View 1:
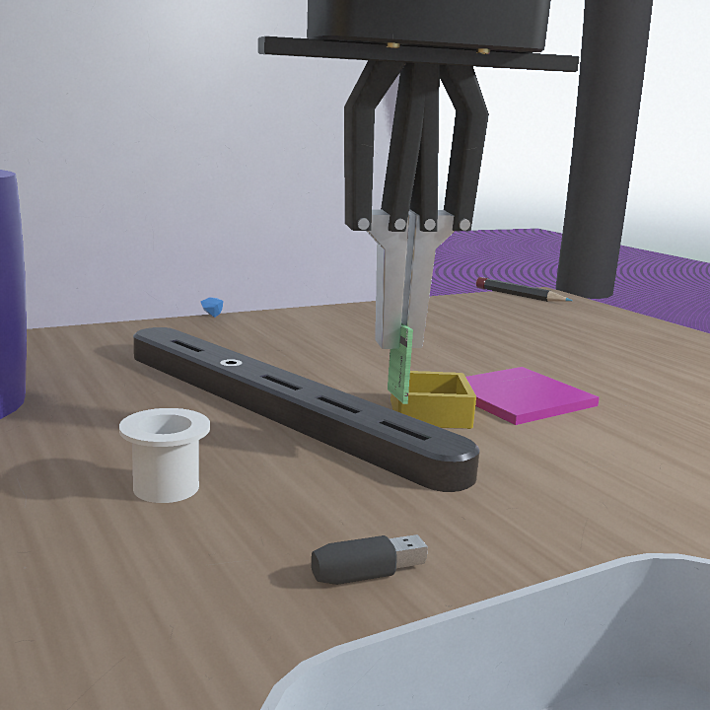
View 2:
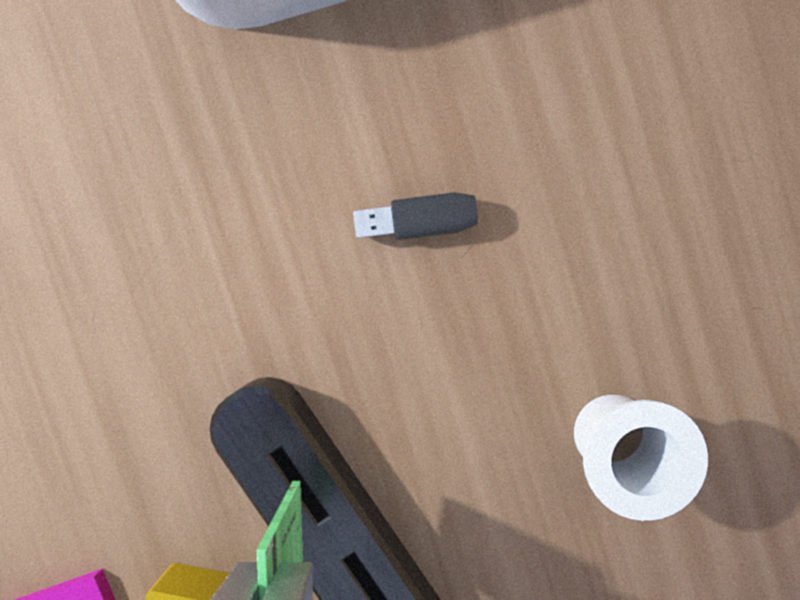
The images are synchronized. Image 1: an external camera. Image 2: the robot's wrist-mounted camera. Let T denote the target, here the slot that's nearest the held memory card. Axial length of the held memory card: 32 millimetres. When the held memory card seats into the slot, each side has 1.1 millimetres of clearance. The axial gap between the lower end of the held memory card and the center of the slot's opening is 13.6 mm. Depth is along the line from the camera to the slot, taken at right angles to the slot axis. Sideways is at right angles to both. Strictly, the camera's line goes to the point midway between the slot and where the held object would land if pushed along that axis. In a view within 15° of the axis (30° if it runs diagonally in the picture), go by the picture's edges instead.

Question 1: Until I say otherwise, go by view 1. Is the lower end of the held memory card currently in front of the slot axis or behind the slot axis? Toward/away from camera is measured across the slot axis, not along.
behind
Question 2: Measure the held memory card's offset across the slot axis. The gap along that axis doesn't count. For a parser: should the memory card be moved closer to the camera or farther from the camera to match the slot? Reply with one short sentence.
It should be moved closer to the camera.
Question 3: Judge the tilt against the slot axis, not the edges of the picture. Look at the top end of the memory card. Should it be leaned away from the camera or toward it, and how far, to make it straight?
Toward the camera, 6 degrees
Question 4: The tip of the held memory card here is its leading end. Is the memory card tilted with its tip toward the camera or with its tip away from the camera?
It's tilted 6° with its tip toward the camera.
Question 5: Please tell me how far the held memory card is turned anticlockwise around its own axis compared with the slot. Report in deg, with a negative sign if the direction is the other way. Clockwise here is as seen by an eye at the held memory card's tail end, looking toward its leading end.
-34
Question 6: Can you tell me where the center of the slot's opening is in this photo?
(403, 429)
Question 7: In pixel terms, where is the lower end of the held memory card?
(397, 396)
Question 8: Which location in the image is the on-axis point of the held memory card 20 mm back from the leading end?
(400, 352)
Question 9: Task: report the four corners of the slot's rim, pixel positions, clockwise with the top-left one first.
(377, 421), (383, 419), (429, 437), (423, 439)
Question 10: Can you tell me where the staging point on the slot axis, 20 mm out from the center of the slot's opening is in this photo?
(406, 386)
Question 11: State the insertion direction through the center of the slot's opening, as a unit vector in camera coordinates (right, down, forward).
[-0.05, 0.96, 0.29]
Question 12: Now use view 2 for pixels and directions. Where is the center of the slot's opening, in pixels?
(299, 486)
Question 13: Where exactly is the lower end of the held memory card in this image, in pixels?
(298, 520)
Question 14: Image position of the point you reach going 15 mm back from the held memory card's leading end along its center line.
(283, 553)
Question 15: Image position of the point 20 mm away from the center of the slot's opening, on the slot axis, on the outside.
(283, 515)
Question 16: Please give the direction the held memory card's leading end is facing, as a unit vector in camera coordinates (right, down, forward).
[0.04, -0.16, 0.99]
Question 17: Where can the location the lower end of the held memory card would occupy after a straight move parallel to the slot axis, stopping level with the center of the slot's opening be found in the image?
(307, 500)
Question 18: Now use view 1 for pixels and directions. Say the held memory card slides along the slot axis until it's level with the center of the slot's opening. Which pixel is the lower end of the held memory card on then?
(394, 425)
